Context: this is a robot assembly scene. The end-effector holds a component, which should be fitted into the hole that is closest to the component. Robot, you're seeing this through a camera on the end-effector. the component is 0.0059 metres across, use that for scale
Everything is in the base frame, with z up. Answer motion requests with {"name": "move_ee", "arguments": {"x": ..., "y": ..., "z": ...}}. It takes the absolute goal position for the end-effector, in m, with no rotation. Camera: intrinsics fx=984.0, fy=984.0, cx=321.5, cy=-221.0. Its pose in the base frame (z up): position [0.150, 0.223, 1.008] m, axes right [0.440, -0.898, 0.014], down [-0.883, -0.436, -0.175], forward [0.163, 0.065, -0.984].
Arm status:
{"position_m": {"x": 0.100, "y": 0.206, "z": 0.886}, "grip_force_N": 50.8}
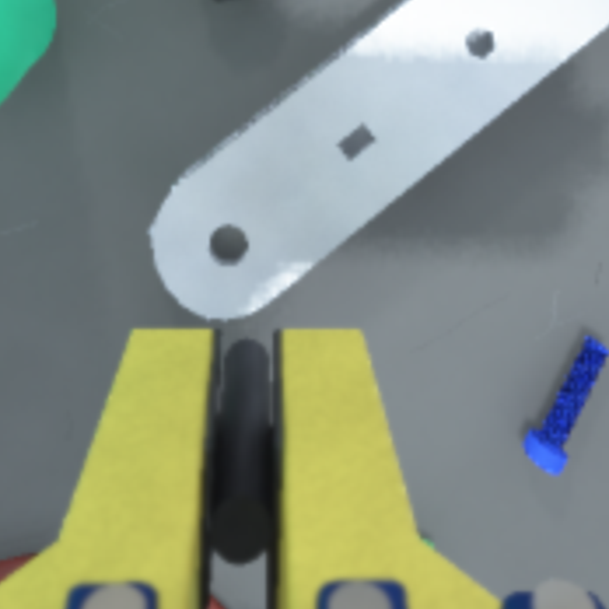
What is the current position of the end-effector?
{"x": 0.100, "y": 0.206, "z": 0.886}
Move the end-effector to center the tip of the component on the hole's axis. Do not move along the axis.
{"name": "move_ee", "arguments": {"x": 0.097, "y": 0.212, "z": 0.886}}
